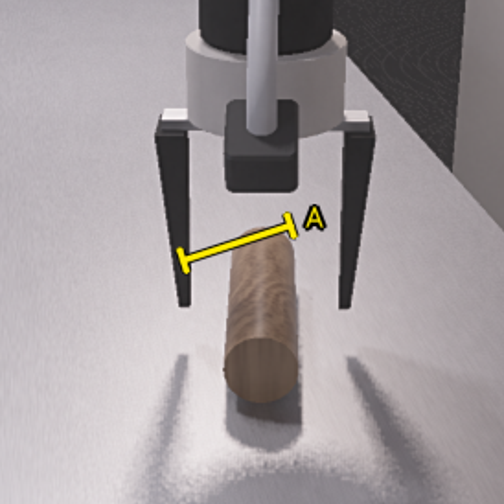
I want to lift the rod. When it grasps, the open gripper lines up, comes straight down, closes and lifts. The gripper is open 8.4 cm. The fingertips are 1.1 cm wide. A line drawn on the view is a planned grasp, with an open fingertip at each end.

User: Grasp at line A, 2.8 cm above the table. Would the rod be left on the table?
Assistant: Yes.
